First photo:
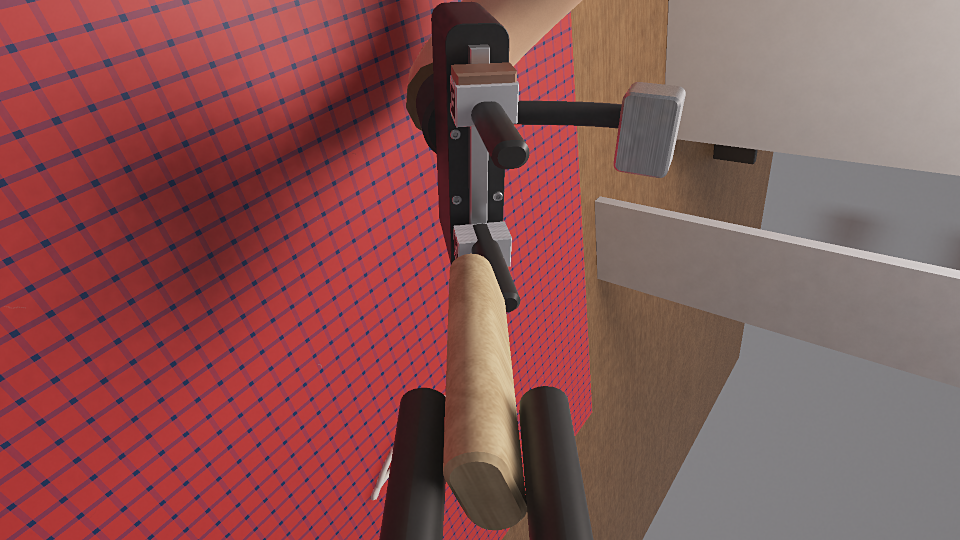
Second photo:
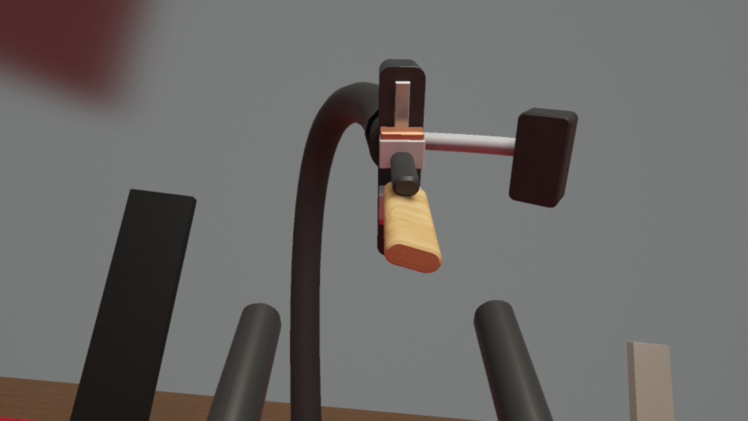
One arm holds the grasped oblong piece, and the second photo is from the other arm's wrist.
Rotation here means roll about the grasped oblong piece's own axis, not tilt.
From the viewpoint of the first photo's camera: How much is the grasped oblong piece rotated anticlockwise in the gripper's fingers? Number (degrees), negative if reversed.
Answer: 18

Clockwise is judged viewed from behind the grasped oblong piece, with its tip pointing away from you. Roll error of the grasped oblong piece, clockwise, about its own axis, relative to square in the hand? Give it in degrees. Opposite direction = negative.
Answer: -18

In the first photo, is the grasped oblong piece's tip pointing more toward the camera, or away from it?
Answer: away

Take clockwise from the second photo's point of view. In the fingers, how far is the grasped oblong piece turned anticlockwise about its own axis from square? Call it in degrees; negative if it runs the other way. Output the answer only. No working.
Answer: -18

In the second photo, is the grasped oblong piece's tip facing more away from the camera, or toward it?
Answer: toward
